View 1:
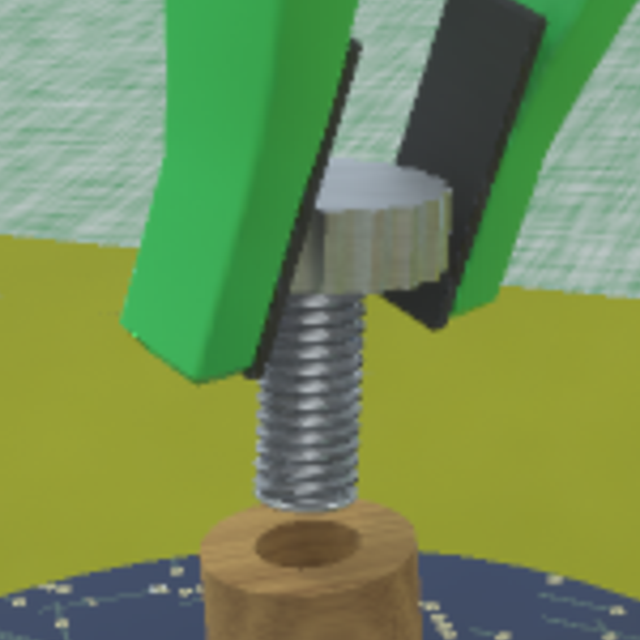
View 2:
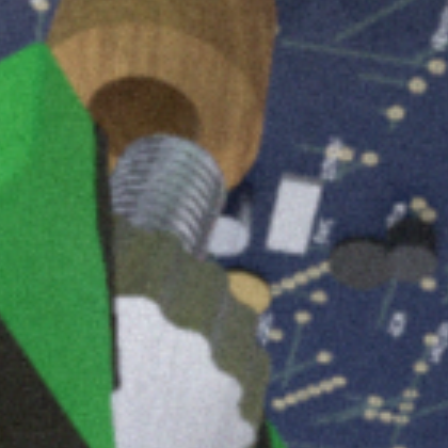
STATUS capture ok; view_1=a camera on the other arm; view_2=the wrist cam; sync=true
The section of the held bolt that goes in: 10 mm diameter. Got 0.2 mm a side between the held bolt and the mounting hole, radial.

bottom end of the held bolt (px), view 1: (305, 497)
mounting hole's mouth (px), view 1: (307, 543)
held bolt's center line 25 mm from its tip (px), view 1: (316, 236)
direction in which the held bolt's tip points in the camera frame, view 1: [-0.03, 0.96, 0.28]
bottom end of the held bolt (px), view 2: (170, 182)
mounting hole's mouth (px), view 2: (142, 122)
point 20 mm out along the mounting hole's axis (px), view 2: (104, 282)
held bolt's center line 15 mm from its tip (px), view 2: (128, 286)
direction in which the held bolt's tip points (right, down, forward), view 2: [0.25, -0.57, 0.78]
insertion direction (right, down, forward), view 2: [0.18, -0.69, 0.70]
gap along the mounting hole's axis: 7 mm
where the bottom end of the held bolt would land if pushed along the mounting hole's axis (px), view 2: (180, 134)
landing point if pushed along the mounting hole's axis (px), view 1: (309, 559)
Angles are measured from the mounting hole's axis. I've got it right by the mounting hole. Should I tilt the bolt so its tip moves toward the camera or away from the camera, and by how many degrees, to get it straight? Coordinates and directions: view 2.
Tip toward the camera, 7.3°
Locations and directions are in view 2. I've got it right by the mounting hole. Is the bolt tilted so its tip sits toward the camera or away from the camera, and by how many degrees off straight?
Tip away from the camera, 7.3°
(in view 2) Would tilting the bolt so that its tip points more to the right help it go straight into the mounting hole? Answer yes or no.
no
